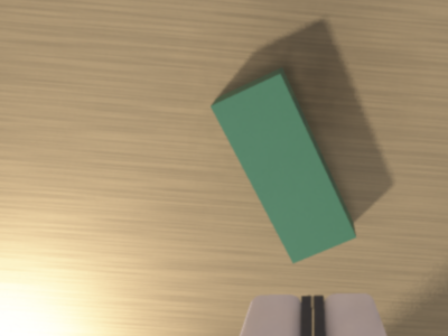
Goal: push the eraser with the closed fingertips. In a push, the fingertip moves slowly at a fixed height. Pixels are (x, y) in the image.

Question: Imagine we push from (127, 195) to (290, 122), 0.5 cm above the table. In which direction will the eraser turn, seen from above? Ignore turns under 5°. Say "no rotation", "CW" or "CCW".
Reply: CW

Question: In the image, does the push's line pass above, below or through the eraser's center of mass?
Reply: Above it

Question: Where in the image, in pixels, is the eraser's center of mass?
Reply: (287, 169)

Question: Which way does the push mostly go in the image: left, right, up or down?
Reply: right
